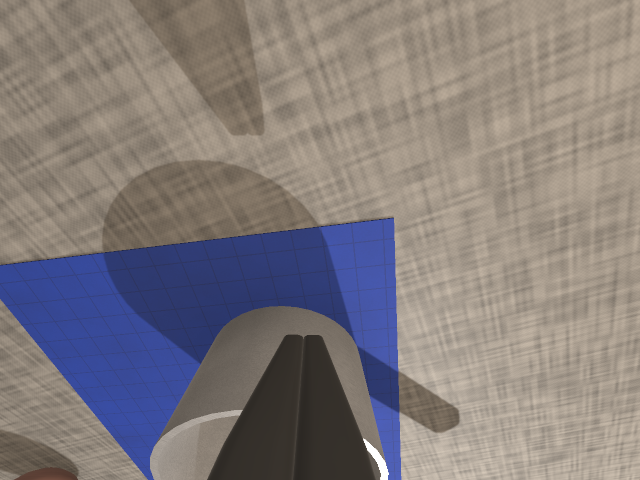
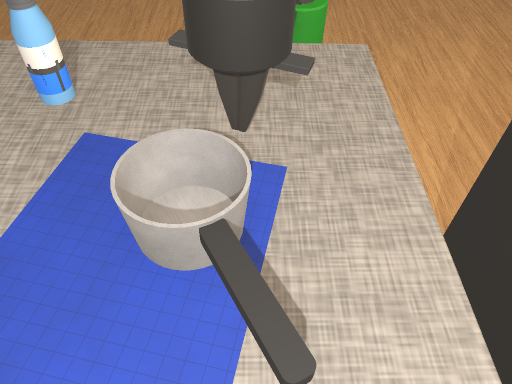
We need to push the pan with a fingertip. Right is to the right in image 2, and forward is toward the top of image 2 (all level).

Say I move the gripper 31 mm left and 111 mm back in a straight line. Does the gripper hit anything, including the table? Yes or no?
Yes
